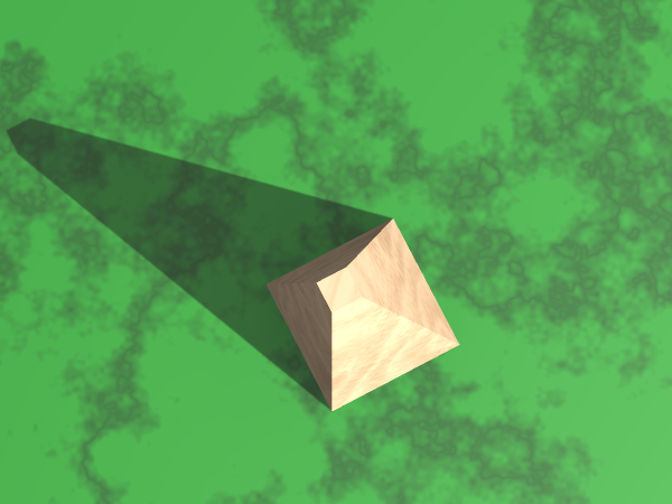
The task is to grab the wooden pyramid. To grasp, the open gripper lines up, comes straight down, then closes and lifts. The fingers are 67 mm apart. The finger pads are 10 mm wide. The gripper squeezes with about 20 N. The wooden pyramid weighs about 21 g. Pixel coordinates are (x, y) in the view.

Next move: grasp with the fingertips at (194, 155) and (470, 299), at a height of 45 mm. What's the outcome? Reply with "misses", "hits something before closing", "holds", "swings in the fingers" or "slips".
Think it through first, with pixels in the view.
Way in: clear.
The fingers overlap it by 12 mm from their tips.
They meet a corner or a slope.
That's too steep for friction to hold.
Answer: slips
